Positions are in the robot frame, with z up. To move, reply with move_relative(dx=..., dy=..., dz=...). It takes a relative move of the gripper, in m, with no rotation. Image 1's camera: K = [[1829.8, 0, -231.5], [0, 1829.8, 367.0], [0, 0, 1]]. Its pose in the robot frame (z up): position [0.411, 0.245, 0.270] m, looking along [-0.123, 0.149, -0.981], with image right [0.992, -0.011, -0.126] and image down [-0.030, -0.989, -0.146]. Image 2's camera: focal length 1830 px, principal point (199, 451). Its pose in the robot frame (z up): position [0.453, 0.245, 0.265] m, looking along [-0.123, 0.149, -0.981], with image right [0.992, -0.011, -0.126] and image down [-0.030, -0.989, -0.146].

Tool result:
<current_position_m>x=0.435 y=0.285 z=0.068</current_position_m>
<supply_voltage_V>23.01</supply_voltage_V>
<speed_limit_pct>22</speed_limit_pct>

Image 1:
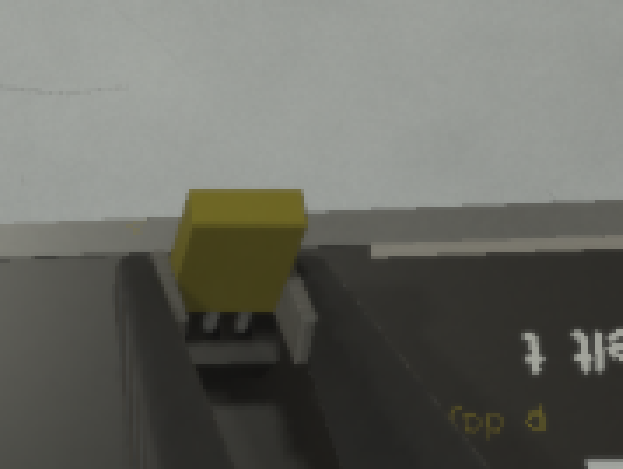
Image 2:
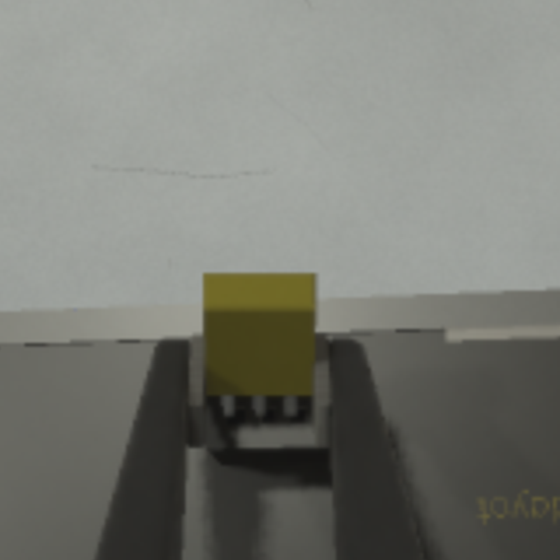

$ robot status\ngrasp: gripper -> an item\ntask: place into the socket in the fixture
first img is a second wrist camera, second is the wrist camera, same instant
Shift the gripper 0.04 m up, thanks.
move_relative(dx=0.000, dy=0.000, dz=0.040)
